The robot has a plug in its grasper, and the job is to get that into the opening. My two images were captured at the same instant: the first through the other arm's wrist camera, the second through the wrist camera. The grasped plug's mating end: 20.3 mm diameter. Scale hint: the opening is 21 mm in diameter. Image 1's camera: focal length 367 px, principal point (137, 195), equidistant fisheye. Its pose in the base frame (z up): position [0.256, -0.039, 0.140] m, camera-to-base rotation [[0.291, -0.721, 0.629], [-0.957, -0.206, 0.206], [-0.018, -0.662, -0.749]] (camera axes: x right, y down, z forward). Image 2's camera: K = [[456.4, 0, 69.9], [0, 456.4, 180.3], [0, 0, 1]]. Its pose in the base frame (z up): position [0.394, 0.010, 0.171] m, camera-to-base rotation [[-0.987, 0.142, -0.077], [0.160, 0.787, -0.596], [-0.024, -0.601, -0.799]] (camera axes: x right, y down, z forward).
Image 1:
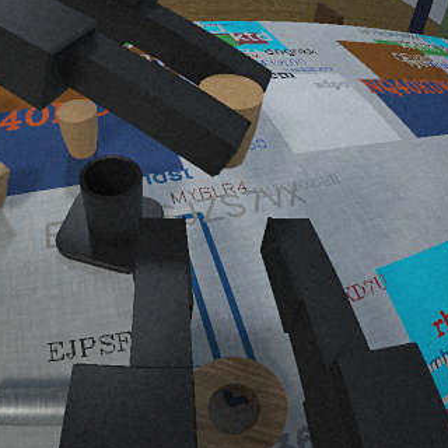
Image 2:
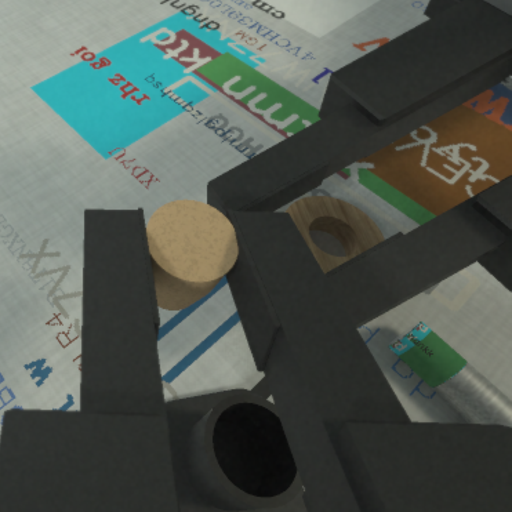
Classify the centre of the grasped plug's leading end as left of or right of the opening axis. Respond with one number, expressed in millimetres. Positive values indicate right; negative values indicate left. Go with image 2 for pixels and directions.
-18

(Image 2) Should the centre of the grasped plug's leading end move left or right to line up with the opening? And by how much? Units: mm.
18 mm right

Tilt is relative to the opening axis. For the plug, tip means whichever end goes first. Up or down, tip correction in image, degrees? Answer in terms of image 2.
Down 3°

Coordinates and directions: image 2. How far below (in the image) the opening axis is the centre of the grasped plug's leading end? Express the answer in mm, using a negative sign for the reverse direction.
-39

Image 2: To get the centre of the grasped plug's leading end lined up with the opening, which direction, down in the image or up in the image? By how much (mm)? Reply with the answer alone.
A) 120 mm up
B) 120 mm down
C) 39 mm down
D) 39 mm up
C
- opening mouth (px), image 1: (110, 176)
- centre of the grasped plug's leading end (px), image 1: (224, 154)
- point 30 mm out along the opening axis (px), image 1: (104, 114)
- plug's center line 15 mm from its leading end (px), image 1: (228, 122)
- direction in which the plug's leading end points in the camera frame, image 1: [0.07, 0.66, 0.75]
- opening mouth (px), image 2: (254, 447)
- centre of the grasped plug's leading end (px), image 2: (170, 283)
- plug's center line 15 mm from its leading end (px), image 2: (180, 261)
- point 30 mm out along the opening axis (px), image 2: (299, 427)
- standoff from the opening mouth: 12 mm
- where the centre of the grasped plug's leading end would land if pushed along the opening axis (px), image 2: (164, 300)
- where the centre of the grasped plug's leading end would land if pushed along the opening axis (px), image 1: (219, 177)
